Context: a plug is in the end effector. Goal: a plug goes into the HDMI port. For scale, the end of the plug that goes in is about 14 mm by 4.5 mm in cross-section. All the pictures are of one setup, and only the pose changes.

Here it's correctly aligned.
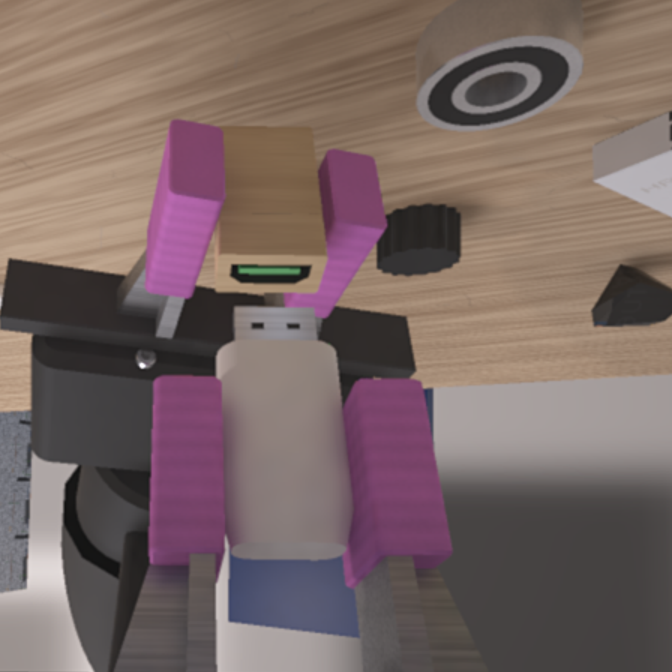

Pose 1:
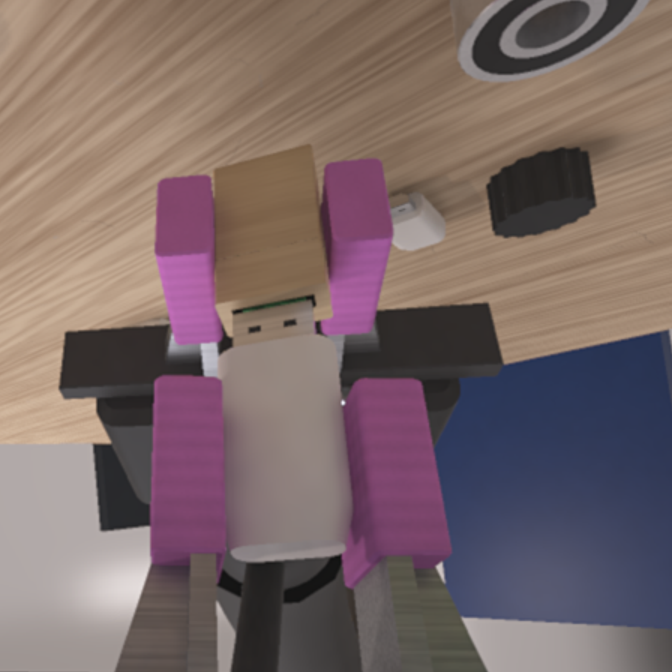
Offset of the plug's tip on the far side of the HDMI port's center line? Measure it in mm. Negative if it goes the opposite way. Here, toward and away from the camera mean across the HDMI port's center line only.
0

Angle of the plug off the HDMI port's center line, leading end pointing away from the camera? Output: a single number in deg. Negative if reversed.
0

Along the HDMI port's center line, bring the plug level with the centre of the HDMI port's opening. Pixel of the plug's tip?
x=273, y=311

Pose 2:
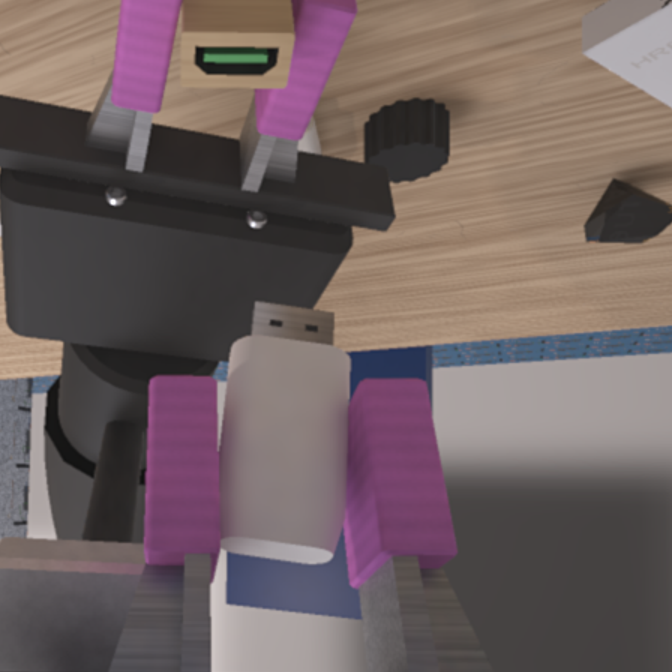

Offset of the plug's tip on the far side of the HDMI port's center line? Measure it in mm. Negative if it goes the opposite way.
21

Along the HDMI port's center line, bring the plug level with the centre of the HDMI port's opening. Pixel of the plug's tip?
x=279, y=152

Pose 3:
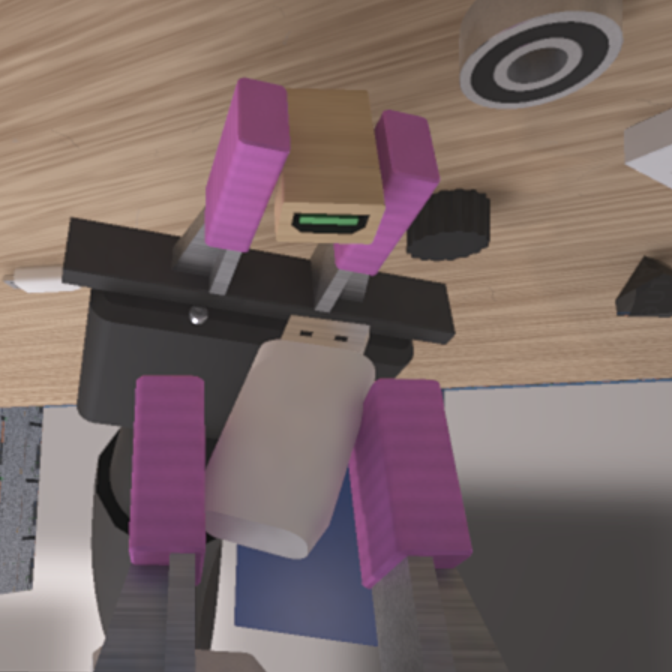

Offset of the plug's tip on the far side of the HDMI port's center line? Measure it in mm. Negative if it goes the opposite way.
0

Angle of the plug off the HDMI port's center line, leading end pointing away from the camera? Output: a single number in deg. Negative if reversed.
11

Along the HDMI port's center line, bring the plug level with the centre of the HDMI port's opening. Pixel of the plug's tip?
x=320, y=227

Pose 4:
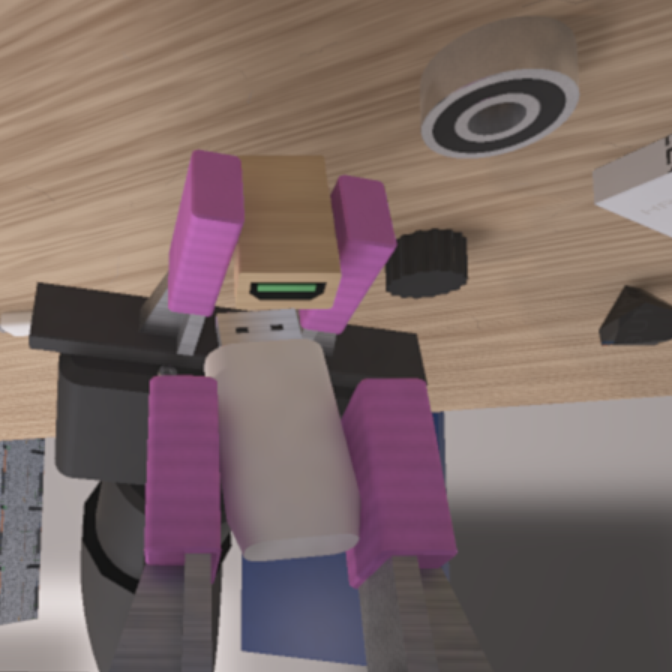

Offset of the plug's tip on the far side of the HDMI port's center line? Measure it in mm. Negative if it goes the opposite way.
-7

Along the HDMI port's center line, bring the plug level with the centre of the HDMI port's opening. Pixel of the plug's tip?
x=251, y=270
